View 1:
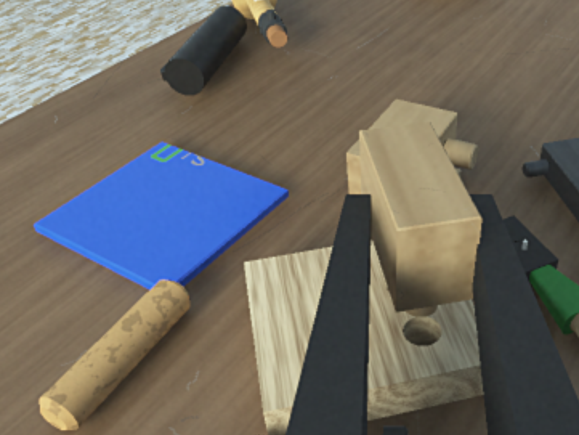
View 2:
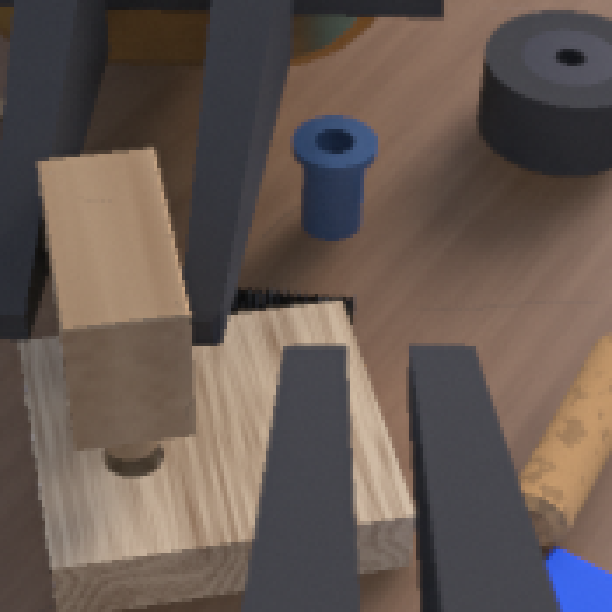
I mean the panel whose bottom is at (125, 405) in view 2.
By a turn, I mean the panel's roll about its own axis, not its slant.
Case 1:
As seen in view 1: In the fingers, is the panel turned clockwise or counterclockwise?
counterclockwise
